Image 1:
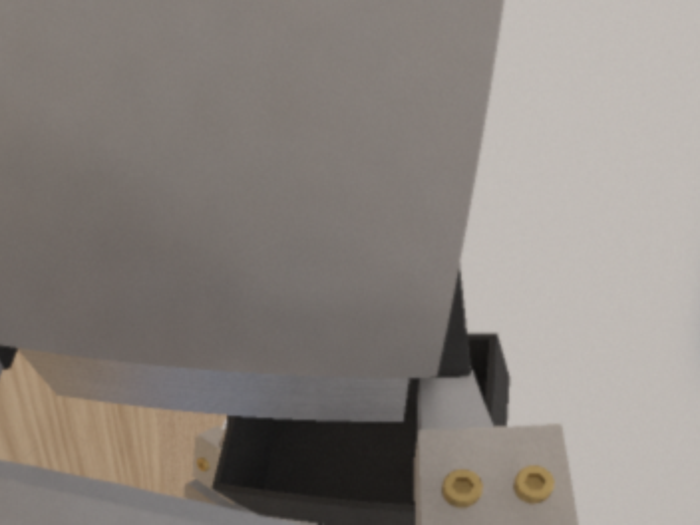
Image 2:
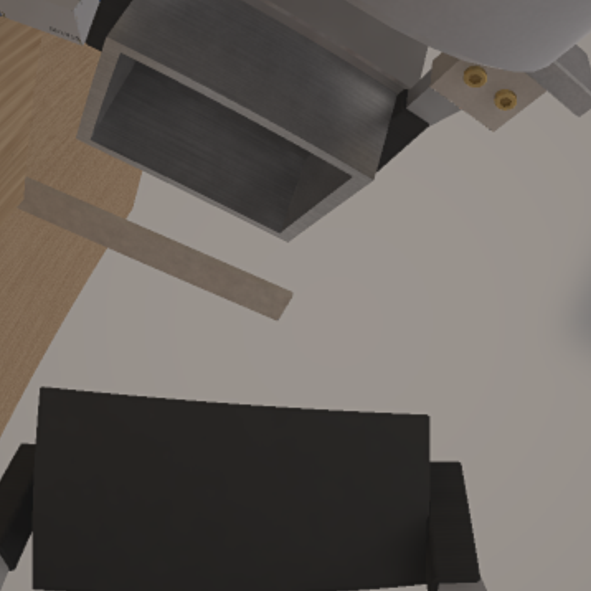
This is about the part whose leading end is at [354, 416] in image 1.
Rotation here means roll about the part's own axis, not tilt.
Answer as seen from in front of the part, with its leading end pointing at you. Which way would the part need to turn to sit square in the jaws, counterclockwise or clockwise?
Clockwise
